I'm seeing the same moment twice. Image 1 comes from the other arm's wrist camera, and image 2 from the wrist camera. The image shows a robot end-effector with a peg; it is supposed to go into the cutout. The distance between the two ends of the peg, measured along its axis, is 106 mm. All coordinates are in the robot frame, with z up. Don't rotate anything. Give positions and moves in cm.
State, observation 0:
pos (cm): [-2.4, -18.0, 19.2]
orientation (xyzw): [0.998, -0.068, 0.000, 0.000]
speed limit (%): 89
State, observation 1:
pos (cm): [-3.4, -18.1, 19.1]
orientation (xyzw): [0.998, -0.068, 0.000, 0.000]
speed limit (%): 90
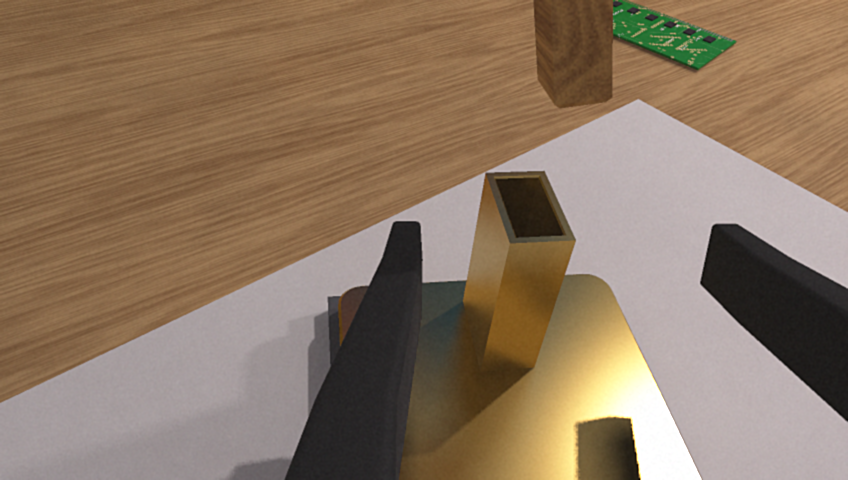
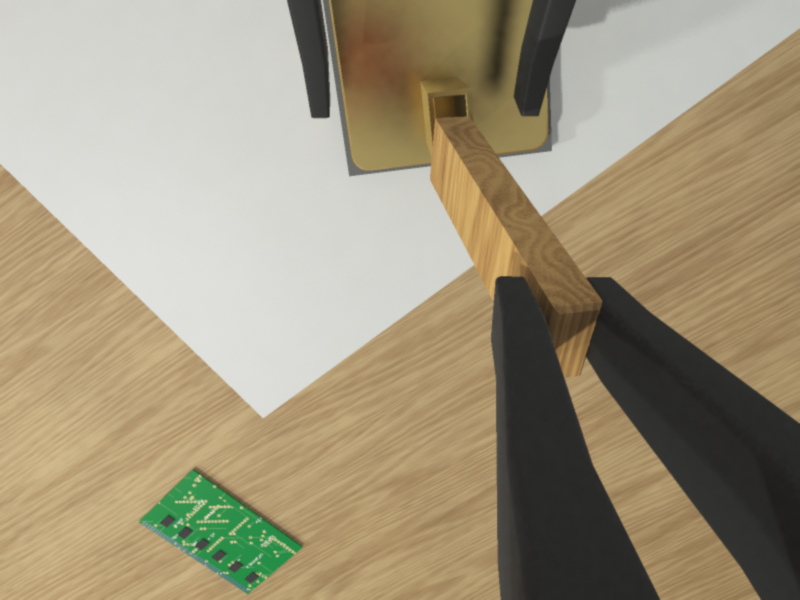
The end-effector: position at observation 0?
[-2.4, -18.0, 19.2]

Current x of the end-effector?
-3.4
